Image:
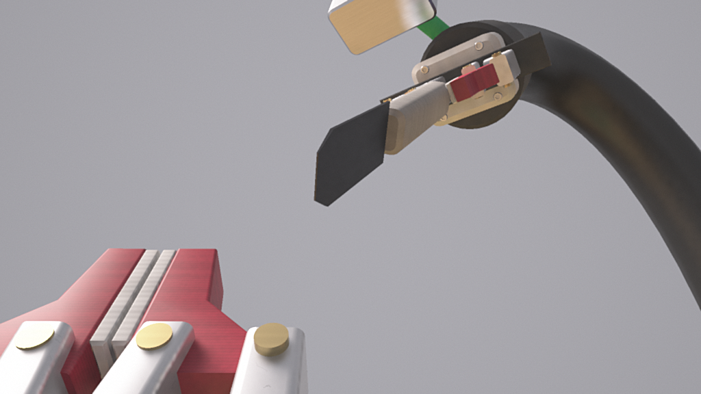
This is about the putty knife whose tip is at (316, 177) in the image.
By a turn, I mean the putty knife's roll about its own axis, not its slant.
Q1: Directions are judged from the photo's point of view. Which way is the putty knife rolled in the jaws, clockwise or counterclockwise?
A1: Clockwise
